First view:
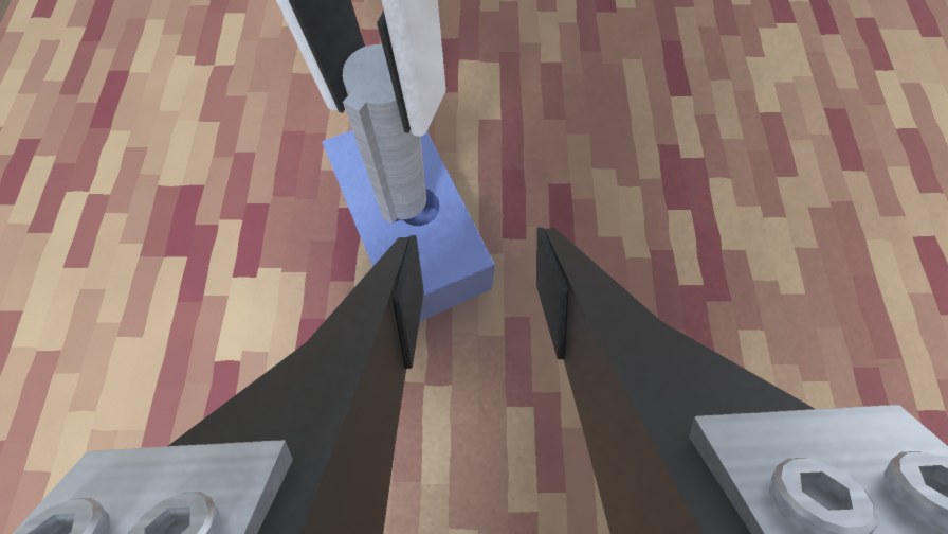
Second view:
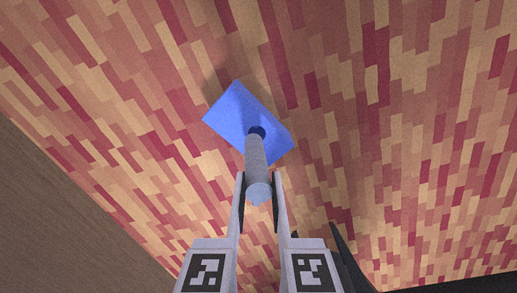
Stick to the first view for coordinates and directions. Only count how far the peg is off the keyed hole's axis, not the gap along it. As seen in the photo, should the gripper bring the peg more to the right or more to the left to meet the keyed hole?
It should bring it more to the right.
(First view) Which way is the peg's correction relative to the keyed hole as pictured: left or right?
Right
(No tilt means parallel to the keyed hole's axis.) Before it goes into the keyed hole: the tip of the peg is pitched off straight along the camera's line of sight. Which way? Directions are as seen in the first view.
Away from the lens
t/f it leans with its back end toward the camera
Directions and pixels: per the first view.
true
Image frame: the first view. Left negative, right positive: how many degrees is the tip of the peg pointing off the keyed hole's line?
-3.1°
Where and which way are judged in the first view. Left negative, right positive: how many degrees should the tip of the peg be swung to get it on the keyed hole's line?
3.1°
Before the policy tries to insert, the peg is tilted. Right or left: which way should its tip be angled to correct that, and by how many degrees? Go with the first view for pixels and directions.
Right, 3.1 degrees
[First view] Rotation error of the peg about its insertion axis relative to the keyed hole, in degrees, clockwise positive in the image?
-34.0
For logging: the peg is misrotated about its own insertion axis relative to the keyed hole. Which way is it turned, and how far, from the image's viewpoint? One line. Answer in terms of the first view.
counterclockwise 34.0 degrees
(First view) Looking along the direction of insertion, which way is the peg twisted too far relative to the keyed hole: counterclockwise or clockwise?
counterclockwise
